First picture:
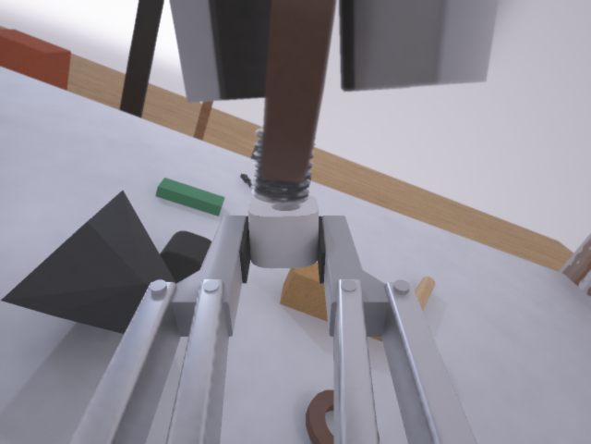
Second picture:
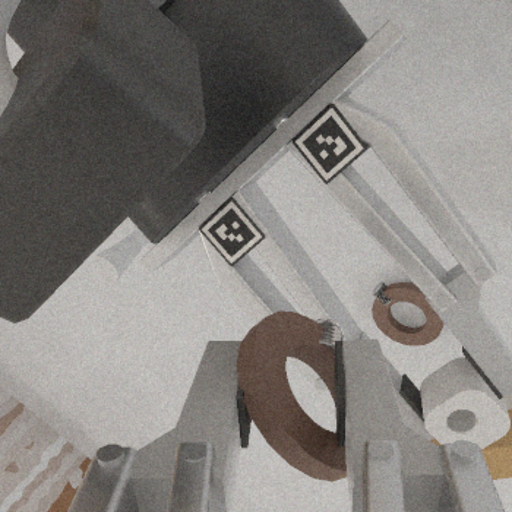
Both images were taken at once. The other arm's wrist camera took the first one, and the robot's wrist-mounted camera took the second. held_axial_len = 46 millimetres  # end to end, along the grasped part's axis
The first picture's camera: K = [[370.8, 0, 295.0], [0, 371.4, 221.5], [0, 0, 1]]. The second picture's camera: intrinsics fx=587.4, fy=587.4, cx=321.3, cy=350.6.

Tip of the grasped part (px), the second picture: [325, 332]
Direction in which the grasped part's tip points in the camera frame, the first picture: [-0.11, 0.93, 0.35]
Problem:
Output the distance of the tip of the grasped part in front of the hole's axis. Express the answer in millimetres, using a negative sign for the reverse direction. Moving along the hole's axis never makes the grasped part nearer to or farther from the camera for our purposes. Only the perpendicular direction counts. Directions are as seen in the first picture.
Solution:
68.8
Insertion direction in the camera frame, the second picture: [0.06, -0.55, 0.84]
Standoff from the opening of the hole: 25.5 mm
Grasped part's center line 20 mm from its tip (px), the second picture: [315, 380]
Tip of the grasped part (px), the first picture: [279, 196]
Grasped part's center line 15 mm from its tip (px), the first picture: [289, 103]
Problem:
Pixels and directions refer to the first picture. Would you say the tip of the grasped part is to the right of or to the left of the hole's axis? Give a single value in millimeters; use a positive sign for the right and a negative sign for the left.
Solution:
-1.4
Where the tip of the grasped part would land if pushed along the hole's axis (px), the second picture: [330, 289]
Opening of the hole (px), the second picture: [461, 422]
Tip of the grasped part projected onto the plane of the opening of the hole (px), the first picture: [282, 321]
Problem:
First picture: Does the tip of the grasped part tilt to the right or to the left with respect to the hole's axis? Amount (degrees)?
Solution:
7 degrees left
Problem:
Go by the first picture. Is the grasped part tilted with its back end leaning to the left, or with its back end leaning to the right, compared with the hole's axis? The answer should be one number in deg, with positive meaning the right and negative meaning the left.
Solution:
7
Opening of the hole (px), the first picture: [286, 205]
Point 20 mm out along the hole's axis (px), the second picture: [470, 462]
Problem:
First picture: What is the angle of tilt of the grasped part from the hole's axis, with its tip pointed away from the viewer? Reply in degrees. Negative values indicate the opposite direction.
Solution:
-1
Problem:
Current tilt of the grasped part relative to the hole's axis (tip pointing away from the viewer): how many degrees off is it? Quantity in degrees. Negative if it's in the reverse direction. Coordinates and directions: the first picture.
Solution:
-1
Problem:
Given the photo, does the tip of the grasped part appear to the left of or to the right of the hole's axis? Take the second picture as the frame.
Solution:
Left
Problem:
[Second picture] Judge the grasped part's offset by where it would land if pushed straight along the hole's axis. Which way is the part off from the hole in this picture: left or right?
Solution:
left
